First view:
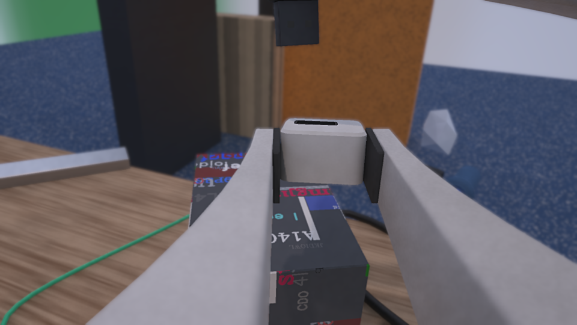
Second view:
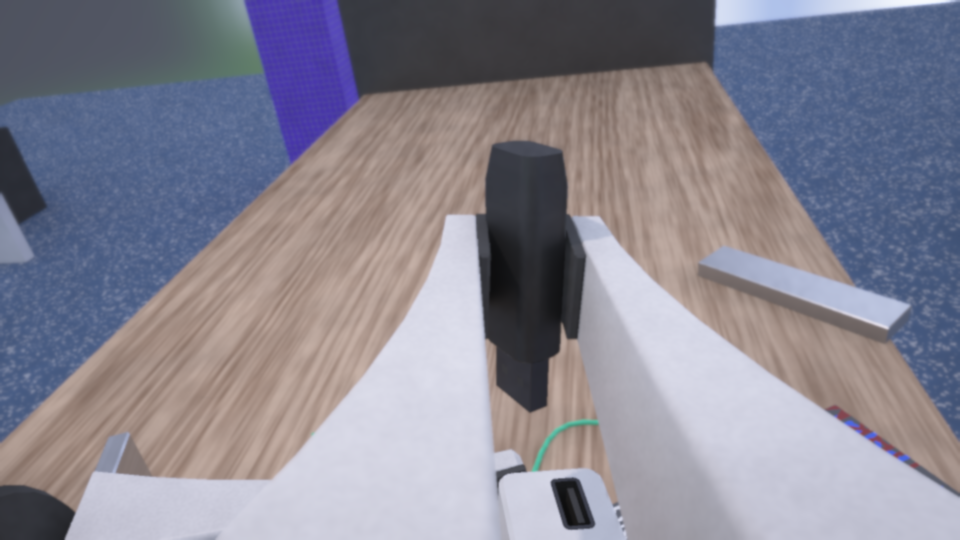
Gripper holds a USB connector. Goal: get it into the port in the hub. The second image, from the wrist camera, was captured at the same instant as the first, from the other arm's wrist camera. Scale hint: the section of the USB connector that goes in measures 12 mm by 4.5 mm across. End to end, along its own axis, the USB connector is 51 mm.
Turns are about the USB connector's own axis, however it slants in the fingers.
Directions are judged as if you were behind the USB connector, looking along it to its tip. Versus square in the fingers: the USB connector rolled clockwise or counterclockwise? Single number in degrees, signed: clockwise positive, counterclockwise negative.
-31

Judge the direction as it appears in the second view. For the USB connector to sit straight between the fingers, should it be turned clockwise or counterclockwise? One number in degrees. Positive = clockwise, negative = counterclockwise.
+31
